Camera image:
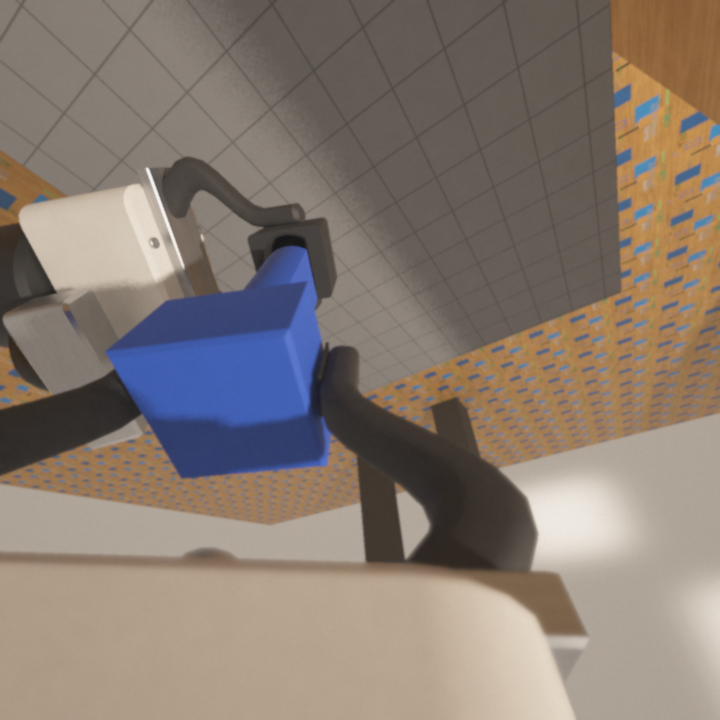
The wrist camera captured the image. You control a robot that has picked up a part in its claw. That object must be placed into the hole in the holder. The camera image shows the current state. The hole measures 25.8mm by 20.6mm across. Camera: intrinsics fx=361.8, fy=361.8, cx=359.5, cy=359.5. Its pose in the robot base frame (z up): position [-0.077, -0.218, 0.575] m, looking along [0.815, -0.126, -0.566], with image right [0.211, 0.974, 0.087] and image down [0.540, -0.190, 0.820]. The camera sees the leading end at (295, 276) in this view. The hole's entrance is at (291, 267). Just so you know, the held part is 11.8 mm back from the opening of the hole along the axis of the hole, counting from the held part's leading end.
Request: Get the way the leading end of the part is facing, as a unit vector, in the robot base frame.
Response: [0.41, 0.01, -0.91]
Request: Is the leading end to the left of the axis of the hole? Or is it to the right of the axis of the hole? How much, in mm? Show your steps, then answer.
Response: Leading end at (295, 276), hole at (291, 267)
Gap along the axis ≈ 11.8 mm
Pushed straight in, it lands at (300, 269)
Its miss has a component of 9.0 px to the right
Scale that way ≈ 2.37 px/mm
Offset = 9.0 / 2.37 = 3.8 mm
Final answer: 3.8 mm right
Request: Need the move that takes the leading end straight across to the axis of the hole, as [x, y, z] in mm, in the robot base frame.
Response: [-1.6, -3.5, -0.9]
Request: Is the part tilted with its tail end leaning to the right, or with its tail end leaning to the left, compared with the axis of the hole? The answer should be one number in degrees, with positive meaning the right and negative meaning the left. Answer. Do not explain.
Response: 1
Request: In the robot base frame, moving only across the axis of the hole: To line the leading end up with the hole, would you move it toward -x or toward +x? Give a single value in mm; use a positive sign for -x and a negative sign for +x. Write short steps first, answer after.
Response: Move to the right ≈ -3.8 mm, along [0.20, 0.97, 0.11]
Move toward the bottom of the picture ≈ -1.0 mm, along [0.85, -0.23, 0.47]
x: -3.8 × 0.2 + -1.0 × 0.85 = -1.6 mm
Final answer: 1.6
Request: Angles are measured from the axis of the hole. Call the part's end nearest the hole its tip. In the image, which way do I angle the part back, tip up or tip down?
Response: Tip down
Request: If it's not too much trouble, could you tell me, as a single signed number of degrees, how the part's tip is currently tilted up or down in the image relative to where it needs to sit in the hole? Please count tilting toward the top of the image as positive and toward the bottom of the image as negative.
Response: +5°
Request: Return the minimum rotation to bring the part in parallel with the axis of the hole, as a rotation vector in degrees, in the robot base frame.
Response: [0, -5, 0]
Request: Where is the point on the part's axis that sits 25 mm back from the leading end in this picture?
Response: (282, 301)
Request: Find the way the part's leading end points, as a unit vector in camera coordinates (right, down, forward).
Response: [0.01, -0.53, 0.85]
